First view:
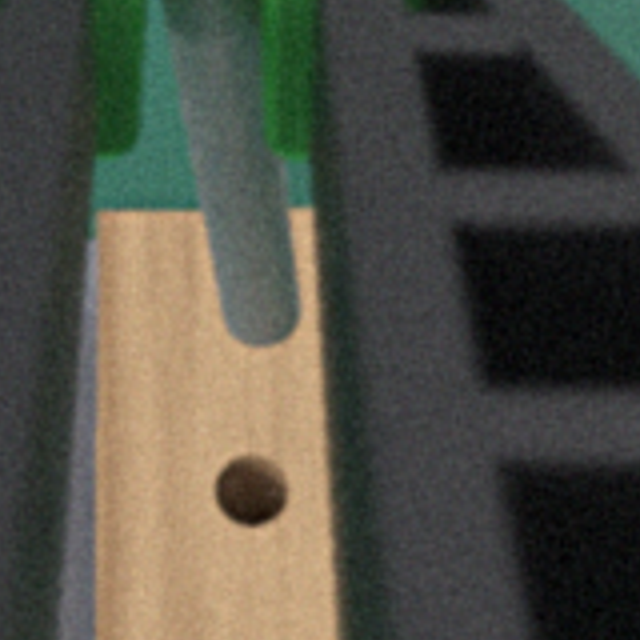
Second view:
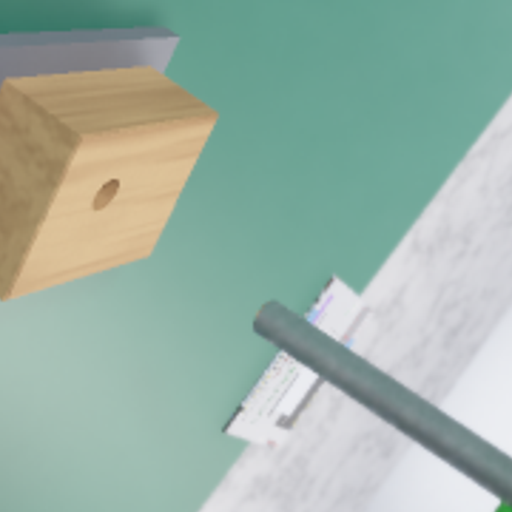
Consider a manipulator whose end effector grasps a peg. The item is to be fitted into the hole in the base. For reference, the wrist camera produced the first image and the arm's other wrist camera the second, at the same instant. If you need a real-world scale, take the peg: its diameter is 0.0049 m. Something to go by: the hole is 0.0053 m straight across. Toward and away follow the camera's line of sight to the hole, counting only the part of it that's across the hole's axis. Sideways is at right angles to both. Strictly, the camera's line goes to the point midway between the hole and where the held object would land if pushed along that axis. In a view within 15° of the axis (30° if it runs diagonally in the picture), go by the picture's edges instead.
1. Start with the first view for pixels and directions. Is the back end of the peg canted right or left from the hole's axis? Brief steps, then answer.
Leading end at (262, 312)
30 mm back along its center line: (226, 85)
If it were straight, that would be at (275, 55)
The difference has a component of 47.6 px left
At about 19.46 px/mm, that's 47.6 / 19.46 = 2.4 mm
Its back end leans asin(2.4 / 30) = 5° that way, so its leading end points right
So: Left
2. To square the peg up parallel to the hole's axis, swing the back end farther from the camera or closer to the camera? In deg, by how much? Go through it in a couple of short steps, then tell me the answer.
Leading end at (262, 312)
30 mm back along its center line: (226, 85)
If it were straight, that would be at (275, 55)
The difference has a component of 31.0 px closer to the camera
At about 16.74 px/mm, that's 31.0 / 16.74 = 1.9 mm
Its back end leans asin(1.9 / 30) = 4° that way, so its leading end points farther from the camera
So: 4 degrees farther
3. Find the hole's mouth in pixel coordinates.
(251, 490)
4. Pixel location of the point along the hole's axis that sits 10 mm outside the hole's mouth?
(254, 432)
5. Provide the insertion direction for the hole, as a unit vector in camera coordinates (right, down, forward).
[-0.02, 0.59, 0.81]
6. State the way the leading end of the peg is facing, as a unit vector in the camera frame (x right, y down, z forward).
[0.07, 0.54, 0.84]
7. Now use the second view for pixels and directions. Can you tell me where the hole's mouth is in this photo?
(105, 194)
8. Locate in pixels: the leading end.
(263, 314)
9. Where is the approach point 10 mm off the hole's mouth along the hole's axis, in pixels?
(160, 236)
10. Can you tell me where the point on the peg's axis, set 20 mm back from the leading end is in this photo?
(392, 401)
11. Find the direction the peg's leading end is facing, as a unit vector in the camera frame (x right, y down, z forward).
[-0.76, -0.43, 0.48]
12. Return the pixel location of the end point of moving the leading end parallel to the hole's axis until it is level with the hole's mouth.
(106, 195)
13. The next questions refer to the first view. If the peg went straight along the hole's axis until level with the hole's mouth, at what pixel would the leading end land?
(252, 489)
